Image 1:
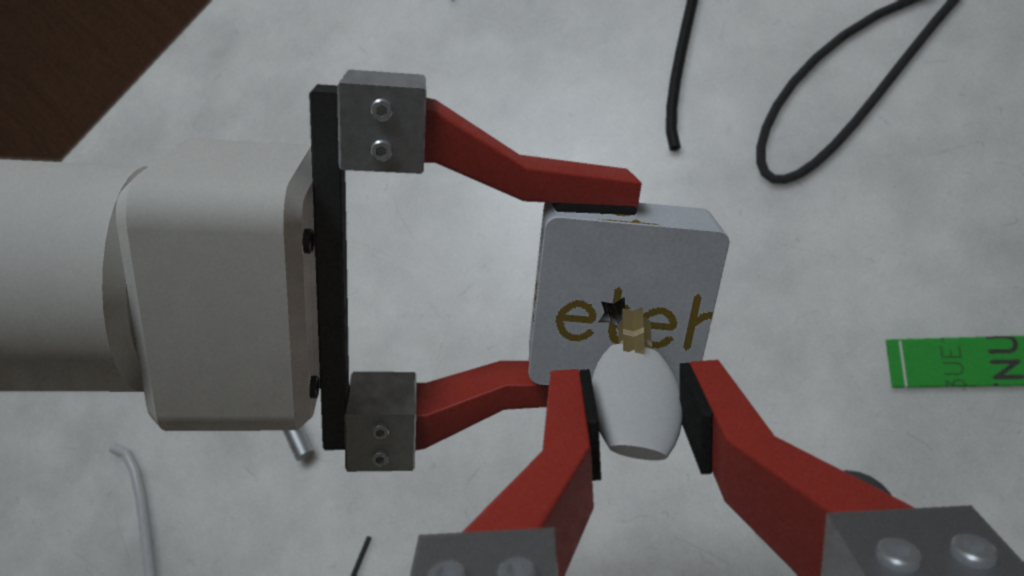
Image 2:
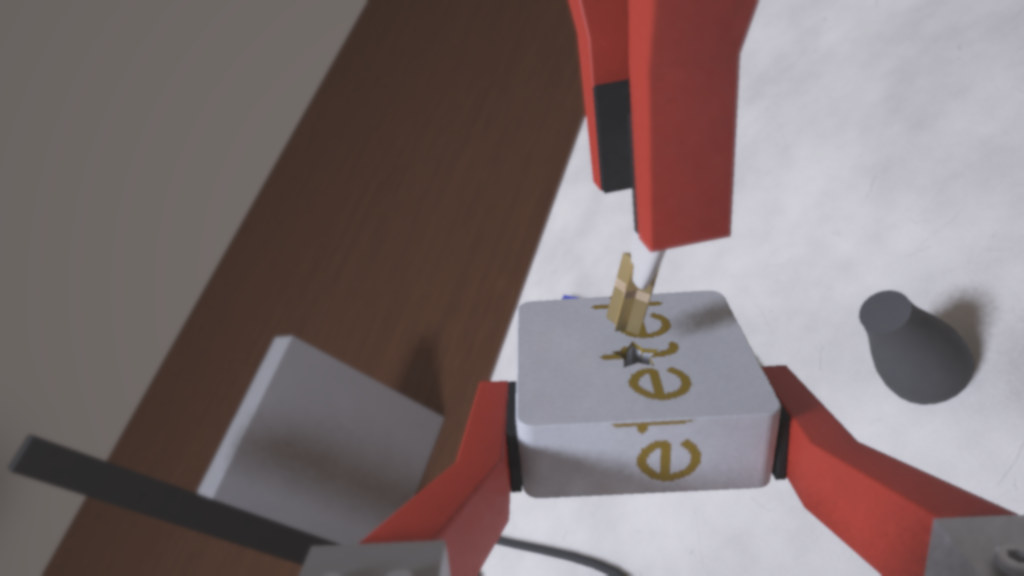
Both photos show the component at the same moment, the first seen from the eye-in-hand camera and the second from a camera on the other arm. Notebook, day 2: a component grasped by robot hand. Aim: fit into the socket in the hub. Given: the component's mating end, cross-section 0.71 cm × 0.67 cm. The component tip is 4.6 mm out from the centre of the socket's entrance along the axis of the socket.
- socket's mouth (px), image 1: (615, 313)
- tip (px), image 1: (633, 317)
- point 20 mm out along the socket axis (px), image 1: (626, 357)
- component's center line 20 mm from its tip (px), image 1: (635, 380)
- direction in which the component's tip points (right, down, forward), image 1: [0.12, -0.59, 0.80]
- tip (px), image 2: (624, 324)
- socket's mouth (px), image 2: (635, 354)
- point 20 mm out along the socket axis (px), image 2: (636, 257)
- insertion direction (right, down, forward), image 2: [0.08, 0.87, 0.48]
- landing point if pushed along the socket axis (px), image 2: (624, 345)
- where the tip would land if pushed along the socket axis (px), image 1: (631, 308)
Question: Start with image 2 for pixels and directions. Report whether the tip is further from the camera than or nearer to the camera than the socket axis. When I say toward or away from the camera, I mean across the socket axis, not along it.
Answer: further
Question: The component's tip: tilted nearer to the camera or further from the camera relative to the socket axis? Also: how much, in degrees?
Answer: 2.7° further
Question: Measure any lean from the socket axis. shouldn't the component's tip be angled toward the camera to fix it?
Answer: yes
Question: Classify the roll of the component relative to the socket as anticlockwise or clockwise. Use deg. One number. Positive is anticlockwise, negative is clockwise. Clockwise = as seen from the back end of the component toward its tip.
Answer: -2.7
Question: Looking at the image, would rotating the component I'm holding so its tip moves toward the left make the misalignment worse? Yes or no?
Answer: Yes
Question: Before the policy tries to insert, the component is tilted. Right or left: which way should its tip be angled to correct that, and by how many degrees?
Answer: Right, 12.9 degrees
